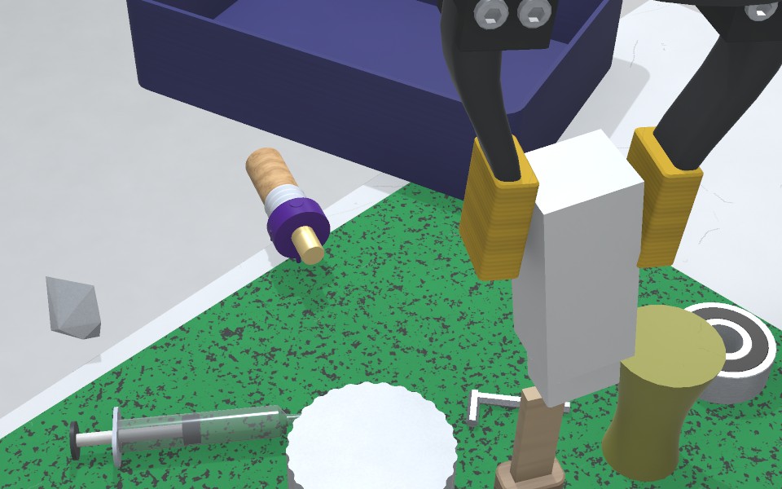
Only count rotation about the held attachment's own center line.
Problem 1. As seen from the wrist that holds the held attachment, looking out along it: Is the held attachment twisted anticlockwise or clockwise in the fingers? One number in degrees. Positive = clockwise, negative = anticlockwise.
-7

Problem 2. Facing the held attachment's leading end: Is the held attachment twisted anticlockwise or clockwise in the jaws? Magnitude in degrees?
clockwise, 7 degrees
